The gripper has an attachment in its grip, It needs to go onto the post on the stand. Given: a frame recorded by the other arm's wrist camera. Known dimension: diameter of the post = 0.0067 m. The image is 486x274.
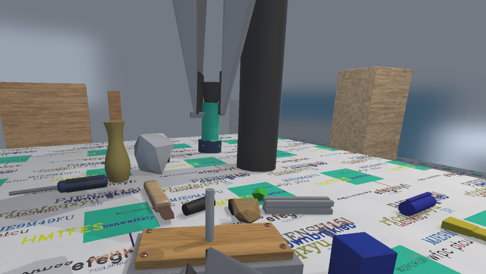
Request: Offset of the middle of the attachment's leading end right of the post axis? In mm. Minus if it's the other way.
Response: -0.4
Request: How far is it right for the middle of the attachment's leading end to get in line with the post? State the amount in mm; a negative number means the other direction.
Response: 0.4
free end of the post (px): [209, 189]
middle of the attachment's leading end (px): [209, 151]
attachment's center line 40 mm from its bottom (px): [211, 94]
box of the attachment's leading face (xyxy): [198, 150, 221, 153]
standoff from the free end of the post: 27.9 mm
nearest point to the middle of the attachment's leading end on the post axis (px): [210, 152]
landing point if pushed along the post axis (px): [209, 188]
